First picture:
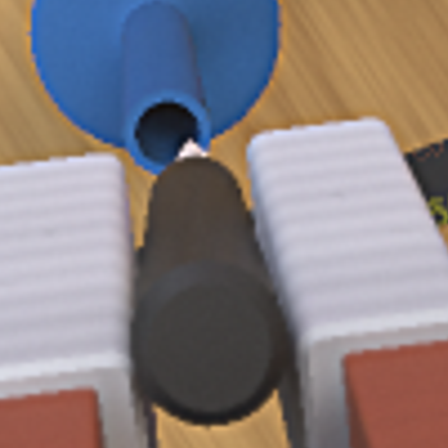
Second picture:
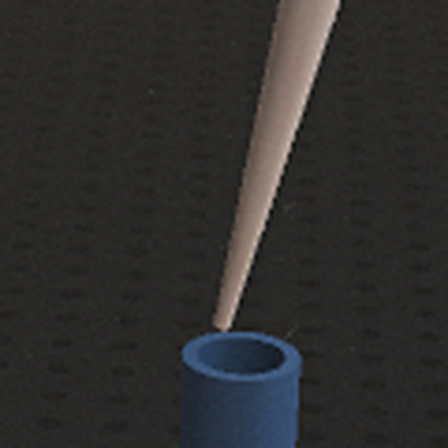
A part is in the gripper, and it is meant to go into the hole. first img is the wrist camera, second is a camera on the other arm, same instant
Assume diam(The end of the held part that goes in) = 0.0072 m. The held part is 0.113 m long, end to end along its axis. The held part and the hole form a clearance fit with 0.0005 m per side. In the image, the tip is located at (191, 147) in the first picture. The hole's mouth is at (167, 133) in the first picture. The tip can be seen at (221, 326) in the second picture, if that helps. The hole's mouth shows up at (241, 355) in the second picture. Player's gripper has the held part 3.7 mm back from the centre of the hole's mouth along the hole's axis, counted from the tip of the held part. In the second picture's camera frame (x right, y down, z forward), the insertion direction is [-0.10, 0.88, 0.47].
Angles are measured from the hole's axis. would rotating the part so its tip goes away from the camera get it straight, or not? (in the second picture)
no

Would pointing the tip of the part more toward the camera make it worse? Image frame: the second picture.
No

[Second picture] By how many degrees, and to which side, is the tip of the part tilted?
11° to the left

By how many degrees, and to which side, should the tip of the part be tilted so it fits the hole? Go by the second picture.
11° to the right

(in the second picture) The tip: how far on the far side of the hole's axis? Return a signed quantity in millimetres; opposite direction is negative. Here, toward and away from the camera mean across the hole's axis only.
-2.0

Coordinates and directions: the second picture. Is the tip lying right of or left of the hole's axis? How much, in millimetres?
1.9 mm left
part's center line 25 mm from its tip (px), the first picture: (193, 169)
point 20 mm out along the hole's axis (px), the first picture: (173, 185)
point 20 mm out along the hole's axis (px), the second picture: (251, 148)
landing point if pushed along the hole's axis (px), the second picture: (219, 363)
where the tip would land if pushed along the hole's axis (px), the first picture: (189, 138)
